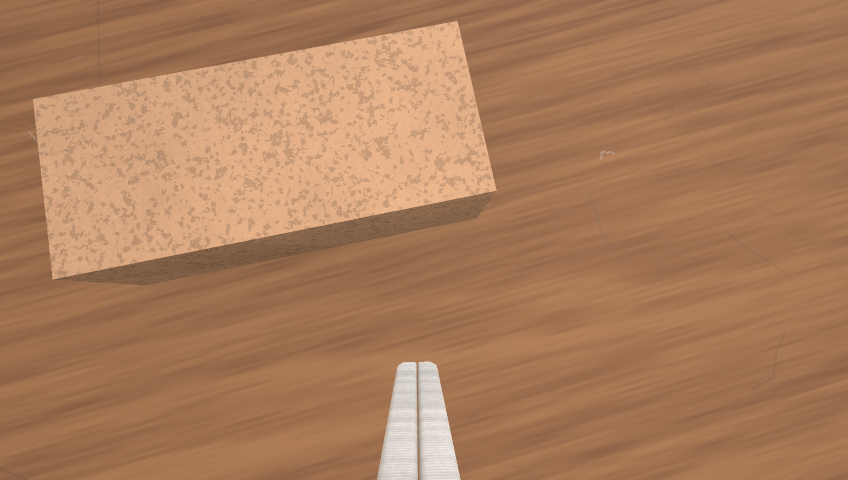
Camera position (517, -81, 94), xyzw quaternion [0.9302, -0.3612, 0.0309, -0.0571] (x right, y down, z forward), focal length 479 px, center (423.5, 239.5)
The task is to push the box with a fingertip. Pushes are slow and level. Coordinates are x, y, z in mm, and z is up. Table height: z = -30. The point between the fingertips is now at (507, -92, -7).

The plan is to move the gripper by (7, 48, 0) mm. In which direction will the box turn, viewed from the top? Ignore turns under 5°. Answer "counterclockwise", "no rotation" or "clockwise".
no rotation
